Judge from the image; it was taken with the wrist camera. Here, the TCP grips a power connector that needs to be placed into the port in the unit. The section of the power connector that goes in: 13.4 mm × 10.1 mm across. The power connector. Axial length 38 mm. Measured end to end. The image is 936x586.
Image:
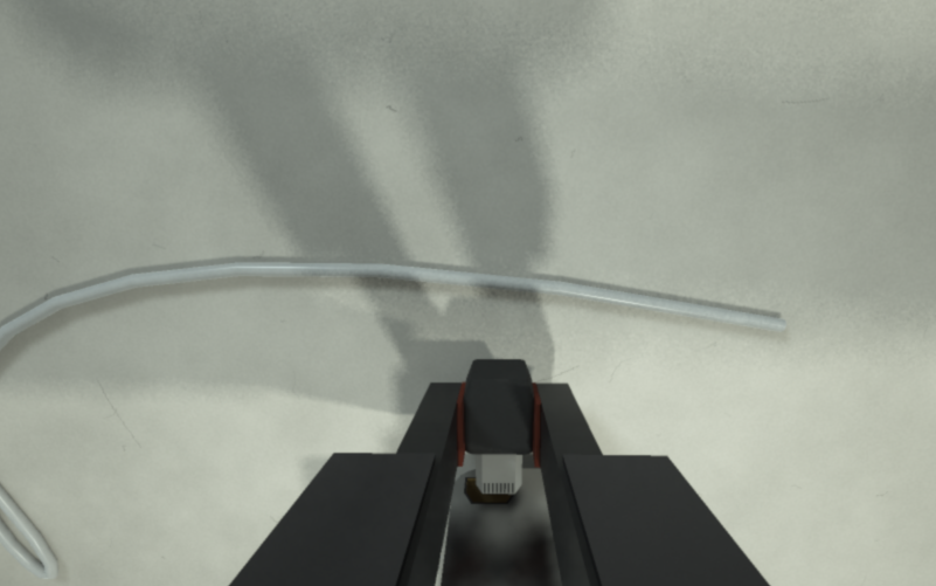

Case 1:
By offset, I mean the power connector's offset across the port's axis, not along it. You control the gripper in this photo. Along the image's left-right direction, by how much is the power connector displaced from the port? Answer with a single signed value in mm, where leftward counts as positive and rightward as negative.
-2.7 mm
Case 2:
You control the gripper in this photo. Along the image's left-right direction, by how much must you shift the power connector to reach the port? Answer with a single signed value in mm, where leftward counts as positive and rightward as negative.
+2.7 mm
